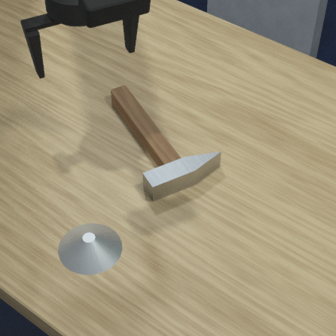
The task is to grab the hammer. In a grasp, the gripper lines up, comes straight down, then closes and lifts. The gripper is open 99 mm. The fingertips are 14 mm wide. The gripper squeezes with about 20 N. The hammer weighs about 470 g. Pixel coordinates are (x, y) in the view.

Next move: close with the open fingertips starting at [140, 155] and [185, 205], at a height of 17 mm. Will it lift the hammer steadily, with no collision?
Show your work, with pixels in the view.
Way in: clear.
The fingers overlap it by 9 mm from their tips.
Width at the pads: 27 mm
Once gripped, the pads press on it about 5° from head-on.
Weight: about 470 g
Center of mass: [174, 170], 23 mm horizontally from the middle of where it's gripped
The pads can hold that.
Answer: Yes.
